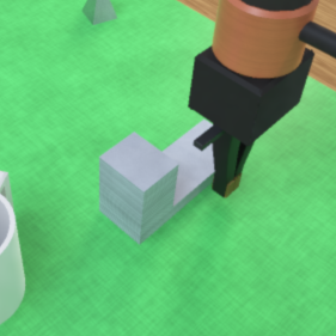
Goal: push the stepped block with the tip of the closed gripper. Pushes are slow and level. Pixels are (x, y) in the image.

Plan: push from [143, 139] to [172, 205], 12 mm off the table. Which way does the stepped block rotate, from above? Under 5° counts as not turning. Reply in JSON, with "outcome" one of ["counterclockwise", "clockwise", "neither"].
{"outcome": "clockwise"}
